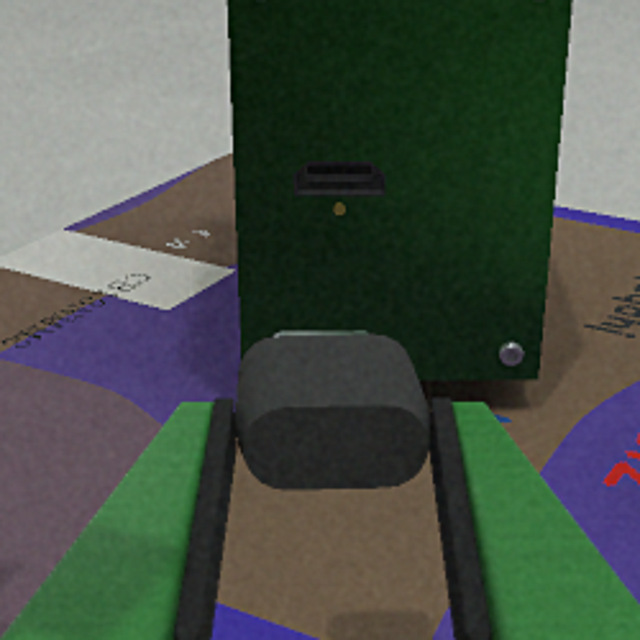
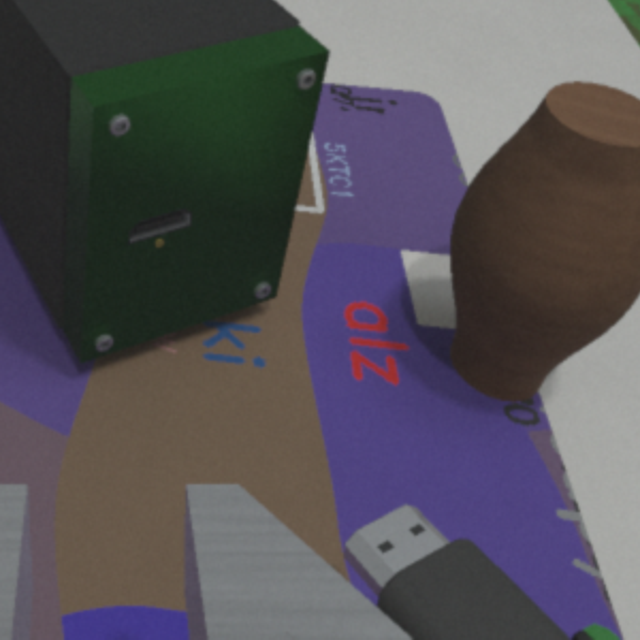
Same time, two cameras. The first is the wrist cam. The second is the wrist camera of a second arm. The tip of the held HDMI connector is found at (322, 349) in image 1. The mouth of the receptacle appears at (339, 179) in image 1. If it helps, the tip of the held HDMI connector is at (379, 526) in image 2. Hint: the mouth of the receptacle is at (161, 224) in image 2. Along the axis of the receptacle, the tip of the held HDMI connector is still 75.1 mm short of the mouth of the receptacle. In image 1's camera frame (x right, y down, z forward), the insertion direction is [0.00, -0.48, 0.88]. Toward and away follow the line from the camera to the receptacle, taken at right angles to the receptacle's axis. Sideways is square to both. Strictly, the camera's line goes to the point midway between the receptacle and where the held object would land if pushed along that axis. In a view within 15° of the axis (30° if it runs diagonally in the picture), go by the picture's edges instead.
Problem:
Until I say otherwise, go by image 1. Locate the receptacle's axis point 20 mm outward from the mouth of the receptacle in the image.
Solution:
(340, 220)
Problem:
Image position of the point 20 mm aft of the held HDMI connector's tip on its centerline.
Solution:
(330, 407)
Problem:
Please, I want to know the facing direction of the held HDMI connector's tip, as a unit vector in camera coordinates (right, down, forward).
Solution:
[-0.05, -0.33, 0.94]
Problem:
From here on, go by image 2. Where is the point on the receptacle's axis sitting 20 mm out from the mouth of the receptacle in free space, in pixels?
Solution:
(207, 289)
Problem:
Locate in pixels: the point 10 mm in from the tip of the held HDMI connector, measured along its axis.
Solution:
(428, 580)
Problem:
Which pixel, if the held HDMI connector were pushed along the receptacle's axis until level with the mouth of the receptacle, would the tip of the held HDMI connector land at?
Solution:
(152, 211)
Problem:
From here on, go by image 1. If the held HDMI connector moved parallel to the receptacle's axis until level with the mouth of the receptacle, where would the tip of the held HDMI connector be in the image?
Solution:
(325, 151)
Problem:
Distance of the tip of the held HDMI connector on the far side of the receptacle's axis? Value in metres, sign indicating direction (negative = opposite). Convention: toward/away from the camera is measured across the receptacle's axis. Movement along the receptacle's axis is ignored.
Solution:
-0.0047
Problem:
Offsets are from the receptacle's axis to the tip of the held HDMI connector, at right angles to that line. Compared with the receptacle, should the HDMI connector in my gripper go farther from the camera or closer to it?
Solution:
It should go farther from the camera.
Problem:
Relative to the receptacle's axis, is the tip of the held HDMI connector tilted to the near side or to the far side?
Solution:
far side
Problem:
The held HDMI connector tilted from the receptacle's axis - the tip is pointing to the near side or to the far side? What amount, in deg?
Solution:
10 deg to the far side
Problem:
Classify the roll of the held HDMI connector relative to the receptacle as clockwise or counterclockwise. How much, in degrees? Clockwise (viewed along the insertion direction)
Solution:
0 deg
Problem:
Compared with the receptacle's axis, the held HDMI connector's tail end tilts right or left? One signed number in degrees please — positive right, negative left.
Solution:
3
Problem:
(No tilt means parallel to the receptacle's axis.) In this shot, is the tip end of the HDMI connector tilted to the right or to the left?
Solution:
It's tilted to the left.
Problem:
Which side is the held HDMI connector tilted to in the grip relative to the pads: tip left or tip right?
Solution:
left
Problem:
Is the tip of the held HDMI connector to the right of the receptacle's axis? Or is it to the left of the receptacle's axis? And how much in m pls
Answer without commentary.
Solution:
0.0024 m left
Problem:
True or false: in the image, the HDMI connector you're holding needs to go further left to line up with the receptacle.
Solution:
False
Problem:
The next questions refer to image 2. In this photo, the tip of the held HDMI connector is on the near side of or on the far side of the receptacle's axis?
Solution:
near side
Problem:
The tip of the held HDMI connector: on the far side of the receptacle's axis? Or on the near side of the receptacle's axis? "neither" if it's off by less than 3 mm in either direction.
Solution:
near side
